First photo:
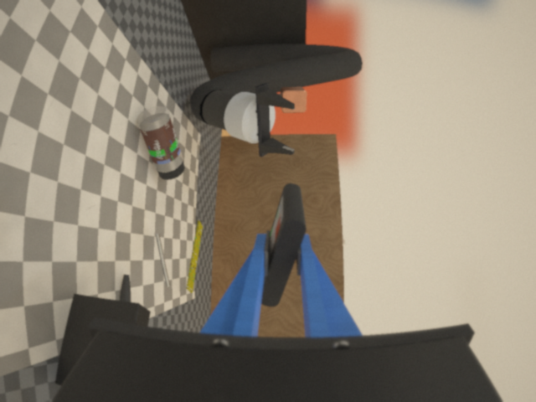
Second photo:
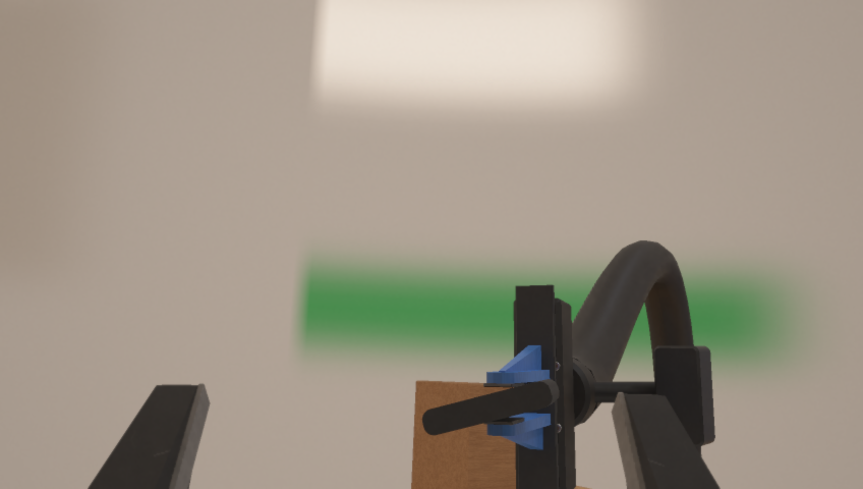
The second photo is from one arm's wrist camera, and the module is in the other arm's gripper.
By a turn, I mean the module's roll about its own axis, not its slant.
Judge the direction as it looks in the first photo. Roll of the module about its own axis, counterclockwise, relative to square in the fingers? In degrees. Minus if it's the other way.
-15
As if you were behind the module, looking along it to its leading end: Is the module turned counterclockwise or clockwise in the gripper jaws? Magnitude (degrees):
Clockwise, 15°
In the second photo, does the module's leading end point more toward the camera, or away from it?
Toward
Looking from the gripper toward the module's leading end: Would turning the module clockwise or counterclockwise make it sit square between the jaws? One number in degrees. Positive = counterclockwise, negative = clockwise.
15
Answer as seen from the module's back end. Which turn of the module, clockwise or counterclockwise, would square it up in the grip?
Counterclockwise
